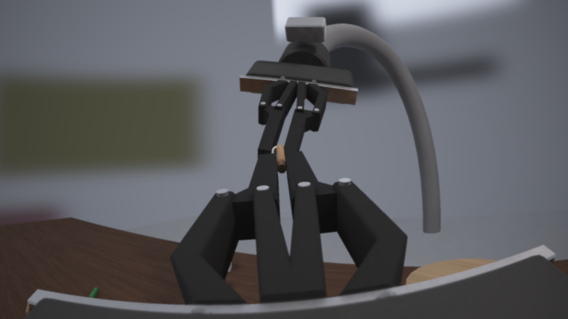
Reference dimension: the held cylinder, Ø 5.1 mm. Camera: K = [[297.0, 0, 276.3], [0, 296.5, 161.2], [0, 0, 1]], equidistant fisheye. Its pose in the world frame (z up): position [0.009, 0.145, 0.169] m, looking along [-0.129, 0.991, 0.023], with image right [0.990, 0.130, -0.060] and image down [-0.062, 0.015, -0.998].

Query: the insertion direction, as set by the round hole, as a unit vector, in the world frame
[-0.17, 0.97, -0.19]

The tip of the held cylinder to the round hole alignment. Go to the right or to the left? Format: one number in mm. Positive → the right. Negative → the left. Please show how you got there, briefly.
Tip at (280, 148), round hole at (277, 151)
Gap along the axis ≈ 2.3 mm
Pushed straight in, it lands at (279, 149)
Its miss has a component of 2.4 px to the right
Scale that way ≈ 1.42 px/mm
Offset = 2.4 / 1.42 = 1.7 mm
Answer: -1.7

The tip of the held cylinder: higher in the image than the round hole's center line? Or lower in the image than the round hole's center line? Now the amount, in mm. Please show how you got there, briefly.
Tip at (280, 148), round hole at (277, 151)
Gap along the axis ≈ 2.3 mm
Pushed straight in, it lands at (279, 149)
Its miss has a component of 2.3 px toward the top of the picture
Scale that way ≈ 1.37 px/mm
Offset = 2.3 / 1.37 = 1.7 mm
Answer: 1.7 mm higher

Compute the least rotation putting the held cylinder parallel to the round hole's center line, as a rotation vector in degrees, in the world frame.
[-28, -4, 3]

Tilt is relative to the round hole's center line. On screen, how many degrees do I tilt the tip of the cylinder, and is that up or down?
28°, down

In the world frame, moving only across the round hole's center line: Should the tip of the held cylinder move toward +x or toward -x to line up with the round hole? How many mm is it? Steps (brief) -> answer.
Move to the right ≈ -1.7 mm, along [0.98, 0.16, -0.07]
Move toward the bottom of the picture ≈ 1.7 mm, along [-0.03, -0.20, -0.98]
x: -1.7 × 0.98 + 1.7 × -0.03 = -1.7 mm
Answer: 1.7 mm -x

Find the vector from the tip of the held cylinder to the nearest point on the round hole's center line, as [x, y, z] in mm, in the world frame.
[-1.7, -0.6, -1.5]
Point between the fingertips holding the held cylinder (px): (281, 166)
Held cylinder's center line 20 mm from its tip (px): (280, 155)
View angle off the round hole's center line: 15°
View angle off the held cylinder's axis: 13°
